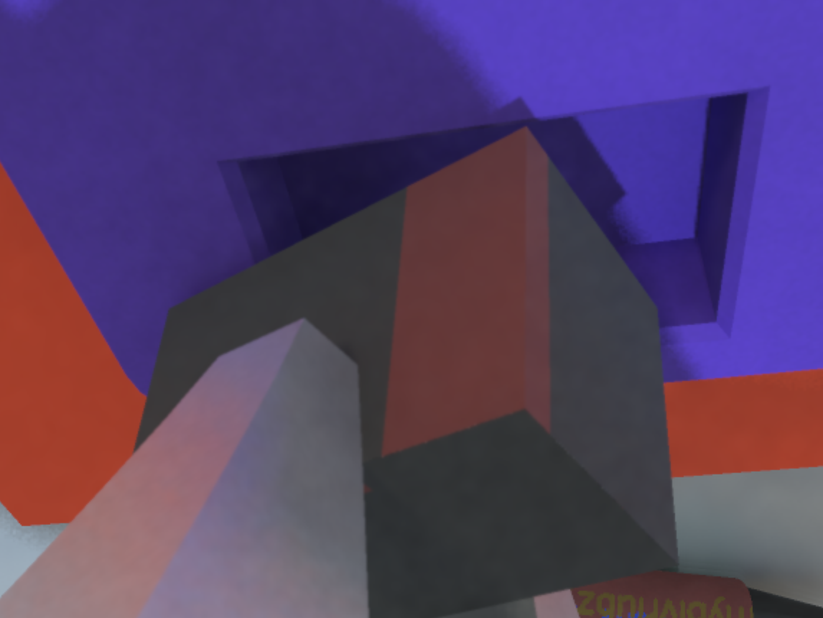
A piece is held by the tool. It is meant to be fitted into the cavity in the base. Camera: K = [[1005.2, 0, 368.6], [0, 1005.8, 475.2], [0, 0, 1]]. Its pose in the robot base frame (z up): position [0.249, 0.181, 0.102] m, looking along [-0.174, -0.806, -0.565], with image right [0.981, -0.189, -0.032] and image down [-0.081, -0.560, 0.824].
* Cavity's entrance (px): [495, 257]
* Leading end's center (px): [405, 307]
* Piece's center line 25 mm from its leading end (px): [386, 524]
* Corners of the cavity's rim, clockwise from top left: [235, 171], [751, 102], [718, 331], [307, 371]
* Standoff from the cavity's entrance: 3 mm
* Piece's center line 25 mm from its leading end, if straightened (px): [401, 518]
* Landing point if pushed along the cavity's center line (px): [405, 287]

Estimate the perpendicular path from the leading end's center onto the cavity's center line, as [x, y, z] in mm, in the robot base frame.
[9.4, 2.7, 0.0]

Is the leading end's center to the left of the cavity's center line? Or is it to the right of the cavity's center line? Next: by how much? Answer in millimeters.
Left, 9 mm

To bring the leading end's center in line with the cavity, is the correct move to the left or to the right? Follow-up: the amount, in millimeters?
Right, 9 mm

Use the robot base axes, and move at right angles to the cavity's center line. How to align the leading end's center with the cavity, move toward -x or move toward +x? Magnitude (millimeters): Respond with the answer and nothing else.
+x, 9 mm

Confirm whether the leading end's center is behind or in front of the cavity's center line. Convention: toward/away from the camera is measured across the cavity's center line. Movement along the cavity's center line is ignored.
Behind

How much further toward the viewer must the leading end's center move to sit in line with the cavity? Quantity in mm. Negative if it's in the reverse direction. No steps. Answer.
+4

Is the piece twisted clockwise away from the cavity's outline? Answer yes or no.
No

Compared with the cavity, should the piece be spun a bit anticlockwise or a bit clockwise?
clockwise

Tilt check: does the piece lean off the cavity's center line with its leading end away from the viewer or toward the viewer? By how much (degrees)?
Toward, 2.4°

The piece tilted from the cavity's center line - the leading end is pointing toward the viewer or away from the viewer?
Toward

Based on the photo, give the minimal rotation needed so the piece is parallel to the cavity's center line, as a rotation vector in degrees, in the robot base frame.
[-2, 4, 0]
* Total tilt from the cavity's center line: 4.1°
